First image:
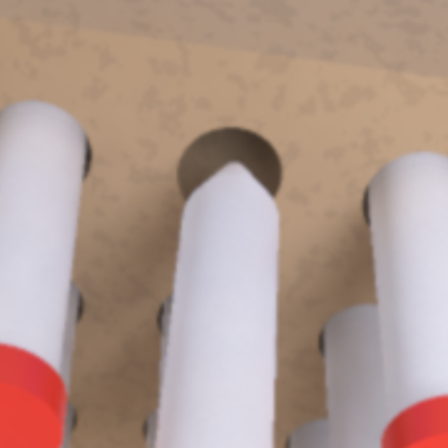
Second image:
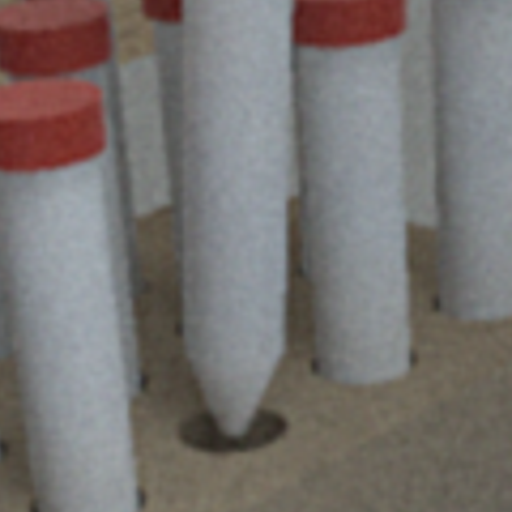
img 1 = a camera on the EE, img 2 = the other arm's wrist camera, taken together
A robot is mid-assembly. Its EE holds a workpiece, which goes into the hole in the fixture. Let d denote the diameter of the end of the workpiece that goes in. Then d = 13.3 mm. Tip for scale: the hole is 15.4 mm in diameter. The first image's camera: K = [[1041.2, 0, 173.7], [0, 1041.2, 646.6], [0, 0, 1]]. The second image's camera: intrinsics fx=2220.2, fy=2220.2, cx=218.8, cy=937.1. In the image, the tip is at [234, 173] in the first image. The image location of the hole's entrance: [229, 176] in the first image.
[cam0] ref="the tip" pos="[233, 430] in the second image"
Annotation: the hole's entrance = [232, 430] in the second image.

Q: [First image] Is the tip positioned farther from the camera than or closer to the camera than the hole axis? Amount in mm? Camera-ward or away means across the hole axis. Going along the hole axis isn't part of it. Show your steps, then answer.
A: The first image: tip at [234, 173], hole at [229, 176]
The second image: tip at [233, 430], hole at [232, 430]
Let g be the gap along the axis, d the offset away from the first image's camera, and s the offset to the right in the first image
s ≈ 0.7 mm
In the first image it looks -0.3 mm out along the axis: 0.58 g + 0.81 d = -0.3
In the second image it looks -0.1 mm out along the axis: 0.92 g + 0.24 d - 0.32 s = -0.1
Solving: g = 0.3 mm, d = -0.6 mm
Final answer: closer, 0.6 mm
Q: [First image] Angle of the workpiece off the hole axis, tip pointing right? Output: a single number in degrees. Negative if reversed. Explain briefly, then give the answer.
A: Tip at [234, 173]
50 mm back along its center line: [216, 413]
If it were straight, that would be at [232, 438]
The difference has a component of 16.1 px left
At about 8.38 px/mm, that's 16.1 / 8.38 = 1.9 mm
Its tail end leans asin(1.9 / 50) = 2° that way, so its tip points right
Final answer: 2
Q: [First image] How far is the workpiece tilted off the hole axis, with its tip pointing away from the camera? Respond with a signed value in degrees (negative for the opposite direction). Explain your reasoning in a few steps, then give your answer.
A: If it were straight, the workpiece would be seen about 36° from end-on
It's seen about 31° from end-on
Its tail end leans 36 - 31 = 5° closer to the camera, so its tip points farther from the camera
Final answer: 5
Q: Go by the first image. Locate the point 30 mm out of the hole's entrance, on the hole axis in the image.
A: [228, 322]
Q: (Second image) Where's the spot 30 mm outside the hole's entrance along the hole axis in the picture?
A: [213, 214]
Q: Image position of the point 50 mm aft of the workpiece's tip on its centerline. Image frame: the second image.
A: [236, 55]
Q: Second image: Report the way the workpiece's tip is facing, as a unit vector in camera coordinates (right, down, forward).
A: [0.00, 0.79, 0.61]
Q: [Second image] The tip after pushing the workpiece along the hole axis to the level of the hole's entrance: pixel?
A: [233, 432]
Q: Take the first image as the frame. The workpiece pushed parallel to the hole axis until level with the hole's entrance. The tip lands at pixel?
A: [234, 172]
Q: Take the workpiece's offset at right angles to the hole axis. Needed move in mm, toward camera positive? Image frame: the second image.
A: -0.9 mm
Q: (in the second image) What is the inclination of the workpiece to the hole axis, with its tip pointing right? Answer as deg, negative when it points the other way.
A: -5
